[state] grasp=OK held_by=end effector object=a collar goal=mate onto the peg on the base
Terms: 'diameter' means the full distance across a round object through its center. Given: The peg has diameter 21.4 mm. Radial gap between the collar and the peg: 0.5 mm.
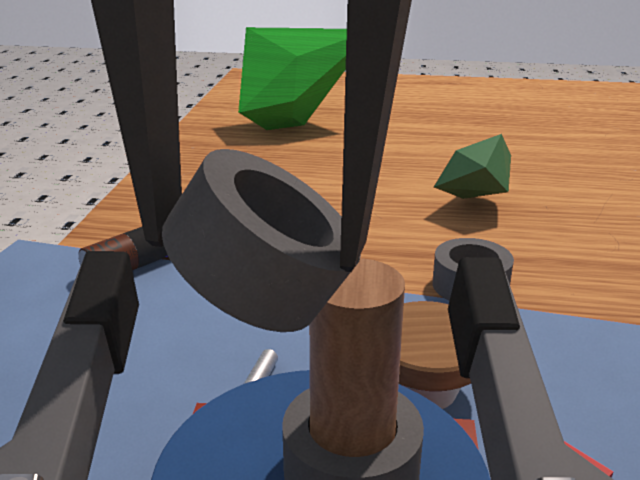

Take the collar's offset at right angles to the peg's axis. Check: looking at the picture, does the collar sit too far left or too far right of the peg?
Too far left
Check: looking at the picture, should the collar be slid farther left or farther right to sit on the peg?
Farther right
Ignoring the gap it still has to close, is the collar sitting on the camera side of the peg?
Yes
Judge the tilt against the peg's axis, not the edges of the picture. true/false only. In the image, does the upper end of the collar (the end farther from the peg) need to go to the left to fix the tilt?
true
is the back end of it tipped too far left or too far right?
right
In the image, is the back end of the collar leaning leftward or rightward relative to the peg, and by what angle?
Rightward, 33.6°
